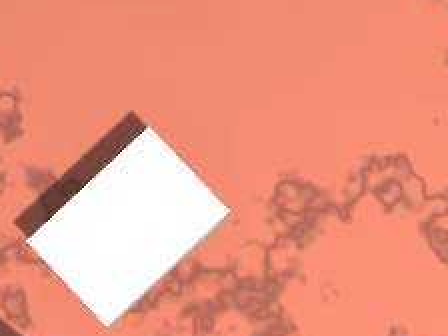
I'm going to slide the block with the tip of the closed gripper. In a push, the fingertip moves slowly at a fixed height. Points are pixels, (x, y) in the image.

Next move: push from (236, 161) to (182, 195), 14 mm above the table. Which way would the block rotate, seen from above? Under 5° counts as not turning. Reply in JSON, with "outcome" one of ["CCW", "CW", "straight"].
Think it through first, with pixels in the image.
In the image, it goes mostly left.
The center of mass is at (129, 229).
The push's line passes through the center of mass.
Pushing left, through the center of mass, slides it with almost no turn.
Answer: {"outcome": "straight"}
